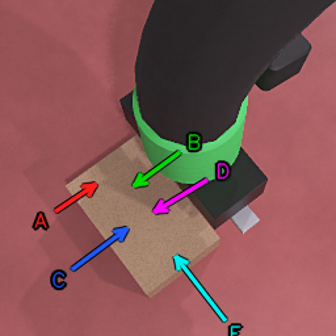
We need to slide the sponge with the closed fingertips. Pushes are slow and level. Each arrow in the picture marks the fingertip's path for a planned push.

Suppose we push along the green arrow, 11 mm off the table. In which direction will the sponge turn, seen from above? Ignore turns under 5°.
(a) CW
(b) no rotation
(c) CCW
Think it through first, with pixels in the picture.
The push goes from (178, 153) to (135, 185).
In the picture, it goes mostly left.
The center of mass is at (143, 216).
The push's line passes above the center of mass.
Pushing left, above the center of mass, turns it counterclockwise.
Answer: c
